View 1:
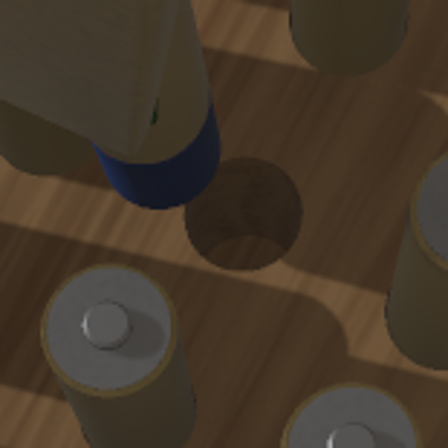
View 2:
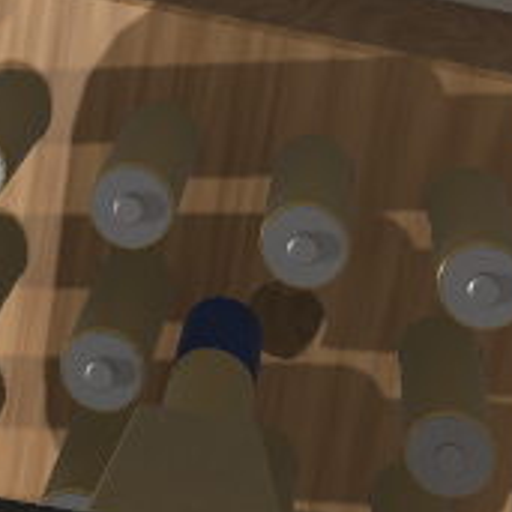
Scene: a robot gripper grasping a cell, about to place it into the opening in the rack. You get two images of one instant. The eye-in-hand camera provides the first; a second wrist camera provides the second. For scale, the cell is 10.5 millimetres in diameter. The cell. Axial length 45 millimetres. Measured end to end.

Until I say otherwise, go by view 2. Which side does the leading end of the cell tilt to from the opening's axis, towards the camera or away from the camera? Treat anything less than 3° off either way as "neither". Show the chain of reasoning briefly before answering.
Leading end at (223, 332)
10 mm back along its center line: (214, 376)
If it were straight, that would be at (214, 369)
The difference has a component of 6.9 px away from the camera
At about 7.72 px/mm, that's 6.9 / 7.72 = 0.9 mm
Its rear end leans asin(0.9 / 10) = 5° that way, so its leading end points towards the camera
Answer: Towards
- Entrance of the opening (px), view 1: (243, 214)
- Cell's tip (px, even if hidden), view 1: (161, 151)
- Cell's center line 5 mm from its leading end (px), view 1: (155, 131)
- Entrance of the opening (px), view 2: (285, 319)
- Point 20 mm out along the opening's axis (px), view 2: (275, 394)
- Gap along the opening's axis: 6.8 mm
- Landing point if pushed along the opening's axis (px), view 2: (228, 309)
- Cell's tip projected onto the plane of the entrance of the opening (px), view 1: (167, 182)
